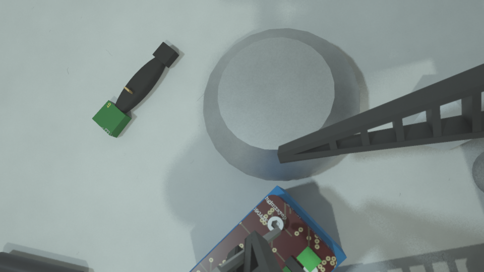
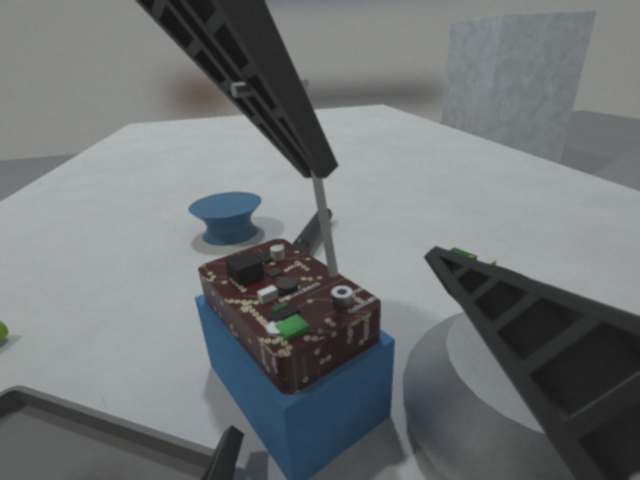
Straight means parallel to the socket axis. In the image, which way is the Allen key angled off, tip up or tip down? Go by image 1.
Tip up
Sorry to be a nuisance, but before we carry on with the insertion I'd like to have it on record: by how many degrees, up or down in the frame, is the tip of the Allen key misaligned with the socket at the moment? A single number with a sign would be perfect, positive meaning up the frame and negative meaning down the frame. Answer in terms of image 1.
+8°
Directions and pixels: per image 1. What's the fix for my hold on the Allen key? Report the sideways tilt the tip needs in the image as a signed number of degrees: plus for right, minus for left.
-10°
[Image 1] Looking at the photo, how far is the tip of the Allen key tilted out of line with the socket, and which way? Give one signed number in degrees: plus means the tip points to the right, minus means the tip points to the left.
10°
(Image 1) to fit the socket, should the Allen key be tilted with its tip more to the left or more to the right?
left
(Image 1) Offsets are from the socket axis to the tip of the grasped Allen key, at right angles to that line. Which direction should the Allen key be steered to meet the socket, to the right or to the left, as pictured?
It should be steered to the left.
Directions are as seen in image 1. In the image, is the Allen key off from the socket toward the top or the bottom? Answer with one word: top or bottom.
bottom
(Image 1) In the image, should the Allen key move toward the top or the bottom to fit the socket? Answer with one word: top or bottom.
top
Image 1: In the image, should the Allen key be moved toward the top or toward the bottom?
Top
